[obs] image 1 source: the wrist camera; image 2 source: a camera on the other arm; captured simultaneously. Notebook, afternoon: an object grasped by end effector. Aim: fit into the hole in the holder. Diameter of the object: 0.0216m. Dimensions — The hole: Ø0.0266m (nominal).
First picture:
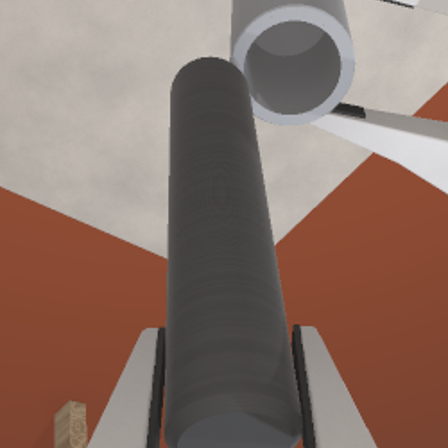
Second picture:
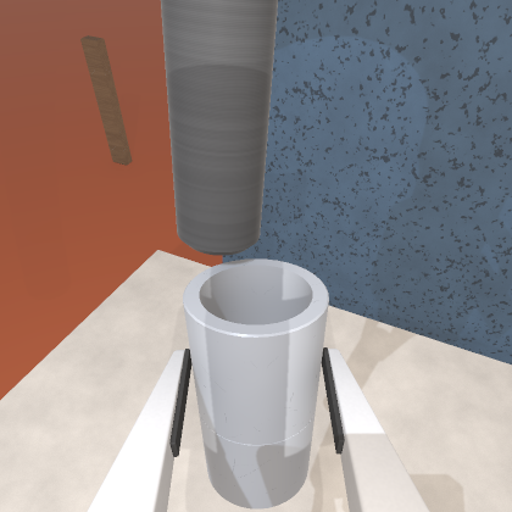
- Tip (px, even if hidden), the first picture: (210, 93)
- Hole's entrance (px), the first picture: (292, 70)
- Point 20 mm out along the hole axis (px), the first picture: (295, 111)
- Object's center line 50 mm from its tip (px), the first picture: (217, 201)
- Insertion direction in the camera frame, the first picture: [0.00, -0.78, 0.62]
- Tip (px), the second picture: (218, 238)
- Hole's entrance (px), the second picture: (256, 291)
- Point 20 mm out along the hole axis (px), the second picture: (255, 206)
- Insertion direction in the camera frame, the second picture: [-0.01, 0.75, 0.66]
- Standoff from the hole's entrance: 4 mm
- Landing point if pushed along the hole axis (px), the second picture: (219, 252)
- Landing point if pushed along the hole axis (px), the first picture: (210, 85)
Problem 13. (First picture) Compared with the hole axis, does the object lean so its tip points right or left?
Left
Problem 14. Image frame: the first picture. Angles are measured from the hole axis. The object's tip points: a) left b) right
a
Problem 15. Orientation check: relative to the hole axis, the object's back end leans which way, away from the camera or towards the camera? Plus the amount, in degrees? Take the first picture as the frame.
Towards, 3°
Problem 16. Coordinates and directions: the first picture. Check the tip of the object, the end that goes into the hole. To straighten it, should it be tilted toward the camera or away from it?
Toward the camera
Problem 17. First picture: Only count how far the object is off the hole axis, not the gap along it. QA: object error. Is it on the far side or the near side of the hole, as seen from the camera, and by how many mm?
Far side, 4 mm
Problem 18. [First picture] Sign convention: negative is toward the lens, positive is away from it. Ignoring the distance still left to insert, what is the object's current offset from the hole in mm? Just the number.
4
